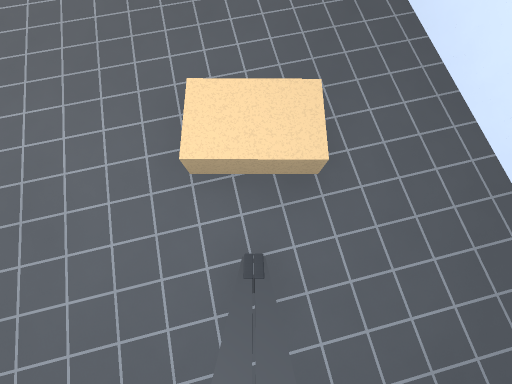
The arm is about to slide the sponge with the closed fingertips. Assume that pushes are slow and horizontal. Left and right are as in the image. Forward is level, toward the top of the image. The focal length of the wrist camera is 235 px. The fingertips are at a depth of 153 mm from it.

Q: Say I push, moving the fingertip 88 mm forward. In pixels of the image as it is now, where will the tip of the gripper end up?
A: (253, 139)

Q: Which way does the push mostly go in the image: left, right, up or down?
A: up

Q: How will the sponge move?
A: It slides along with almost no turn.

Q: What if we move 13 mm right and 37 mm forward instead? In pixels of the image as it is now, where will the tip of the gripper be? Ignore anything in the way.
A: (273, 205)

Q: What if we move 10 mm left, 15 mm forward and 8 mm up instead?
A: (238, 236)

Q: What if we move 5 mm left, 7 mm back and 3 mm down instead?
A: (245, 272)

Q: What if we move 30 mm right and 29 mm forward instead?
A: (297, 217)
